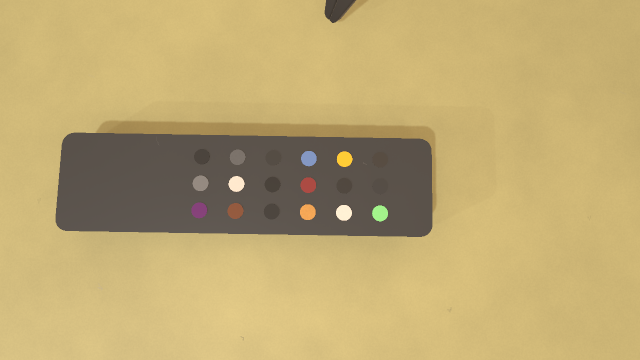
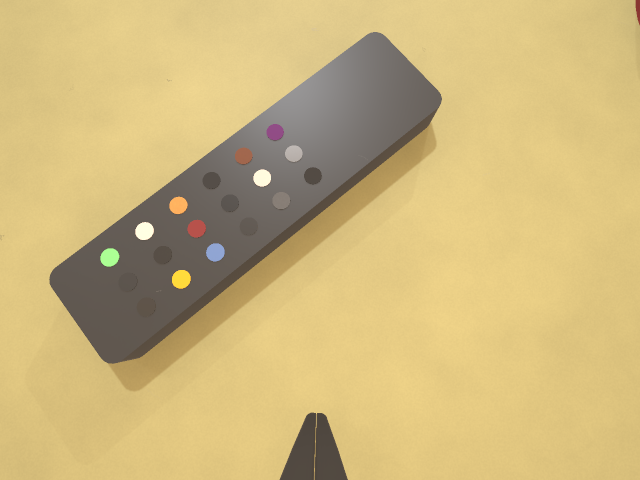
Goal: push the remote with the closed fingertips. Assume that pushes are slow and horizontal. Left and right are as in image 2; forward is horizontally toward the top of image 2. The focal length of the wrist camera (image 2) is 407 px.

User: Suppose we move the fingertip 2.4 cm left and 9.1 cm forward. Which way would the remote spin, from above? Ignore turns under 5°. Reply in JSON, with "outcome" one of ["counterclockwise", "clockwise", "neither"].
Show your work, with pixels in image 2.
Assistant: The push goes from [316, 417] to [260, 186].
In image 2, it goes mostly up.
The center of mass is at [257, 191].
The push's line passes through the center of mass.
Pushing up, through the center of mass, slides it with almost no turn.
Answer: {"outcome": "neither"}

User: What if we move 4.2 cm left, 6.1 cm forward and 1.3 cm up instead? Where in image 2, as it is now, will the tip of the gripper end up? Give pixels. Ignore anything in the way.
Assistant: [204, 251]

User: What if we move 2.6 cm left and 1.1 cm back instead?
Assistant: [245, 450]
